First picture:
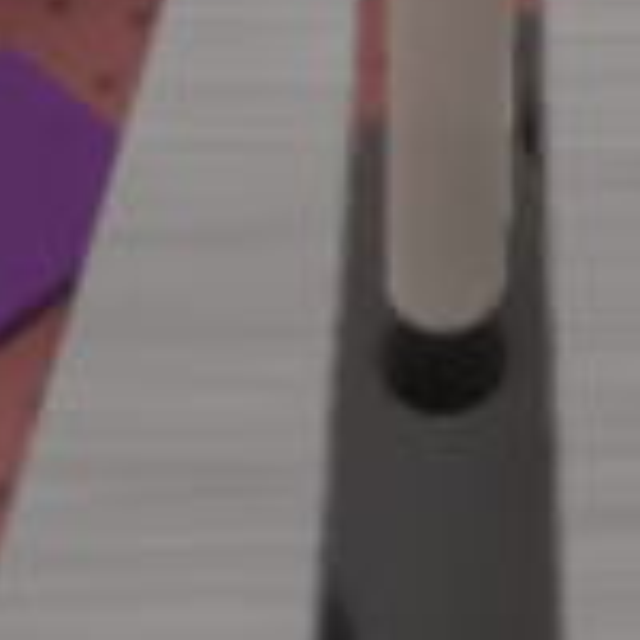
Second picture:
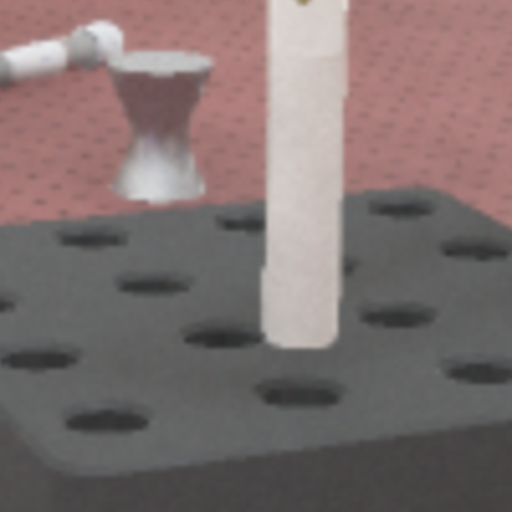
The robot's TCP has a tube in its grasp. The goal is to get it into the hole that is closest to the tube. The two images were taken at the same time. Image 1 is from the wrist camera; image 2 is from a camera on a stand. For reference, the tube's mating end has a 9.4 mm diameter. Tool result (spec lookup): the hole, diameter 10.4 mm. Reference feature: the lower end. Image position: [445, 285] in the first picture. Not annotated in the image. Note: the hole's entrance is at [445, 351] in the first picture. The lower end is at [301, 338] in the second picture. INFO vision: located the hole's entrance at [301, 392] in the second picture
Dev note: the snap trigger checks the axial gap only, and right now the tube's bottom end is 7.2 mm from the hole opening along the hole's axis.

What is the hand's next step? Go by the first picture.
It's lined up and straight, so guide it straight in.
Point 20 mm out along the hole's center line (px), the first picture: [449, 173]
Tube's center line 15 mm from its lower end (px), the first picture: [448, 148]
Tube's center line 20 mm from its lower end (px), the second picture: [304, 186]
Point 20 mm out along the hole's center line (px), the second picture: [304, 240]
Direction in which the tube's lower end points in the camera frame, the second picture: [-0.04, 0.96, 0.28]
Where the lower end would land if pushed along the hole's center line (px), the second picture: [299, 392]
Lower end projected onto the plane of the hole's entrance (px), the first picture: [444, 347]
